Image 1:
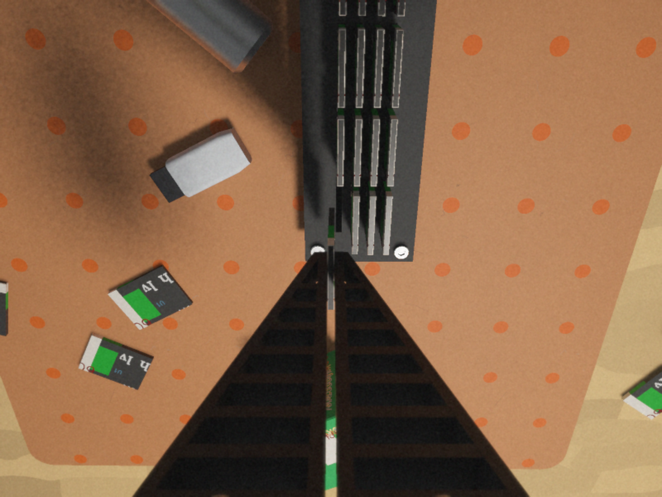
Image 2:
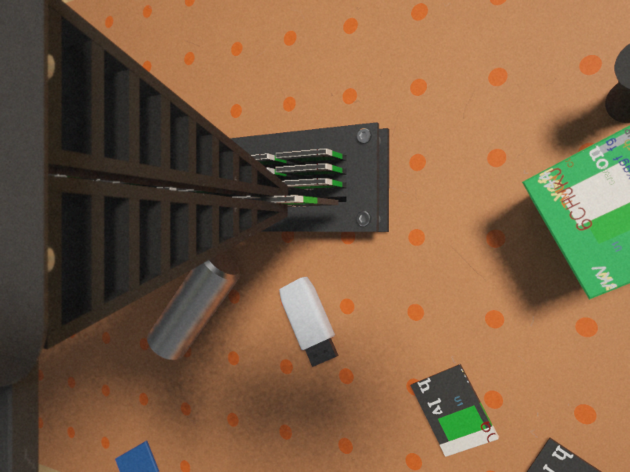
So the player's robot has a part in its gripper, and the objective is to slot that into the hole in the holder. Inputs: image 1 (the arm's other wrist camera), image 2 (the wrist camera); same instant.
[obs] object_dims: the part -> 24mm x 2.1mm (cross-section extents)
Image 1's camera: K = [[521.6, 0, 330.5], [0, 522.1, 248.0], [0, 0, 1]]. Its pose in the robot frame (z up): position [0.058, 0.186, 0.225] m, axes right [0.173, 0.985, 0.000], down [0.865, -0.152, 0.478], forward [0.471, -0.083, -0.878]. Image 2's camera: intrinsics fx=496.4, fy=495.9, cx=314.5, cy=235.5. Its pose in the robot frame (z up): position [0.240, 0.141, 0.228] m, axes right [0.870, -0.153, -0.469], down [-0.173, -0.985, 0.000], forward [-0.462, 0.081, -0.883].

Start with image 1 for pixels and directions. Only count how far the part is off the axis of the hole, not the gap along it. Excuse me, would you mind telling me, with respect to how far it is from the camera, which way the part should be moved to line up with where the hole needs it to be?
Nearer the camera
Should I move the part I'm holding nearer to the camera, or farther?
I should move it nearer.
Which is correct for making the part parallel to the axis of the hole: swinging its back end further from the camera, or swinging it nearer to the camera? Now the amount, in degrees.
further, 2 degrees
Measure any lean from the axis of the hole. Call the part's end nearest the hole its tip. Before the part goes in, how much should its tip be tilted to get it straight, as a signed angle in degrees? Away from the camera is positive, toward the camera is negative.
-2°
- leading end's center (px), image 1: [331, 236]
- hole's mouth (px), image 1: [338, 205]
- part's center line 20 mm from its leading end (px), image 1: [331, 261]
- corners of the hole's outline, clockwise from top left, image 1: [336, 176], [342, 176], [341, 232], [335, 232]
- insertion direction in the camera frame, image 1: [0.00, -0.48, 0.88]
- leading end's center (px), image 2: [312, 203]
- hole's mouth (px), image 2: [321, 199]
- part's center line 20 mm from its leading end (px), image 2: [285, 201]
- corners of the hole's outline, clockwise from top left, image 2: [297, 197], [346, 196], [346, 201], [297, 203]
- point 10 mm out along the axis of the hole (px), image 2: [310, 198]
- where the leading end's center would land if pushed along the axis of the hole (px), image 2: [331, 205]
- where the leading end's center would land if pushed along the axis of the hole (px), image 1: [331, 216]
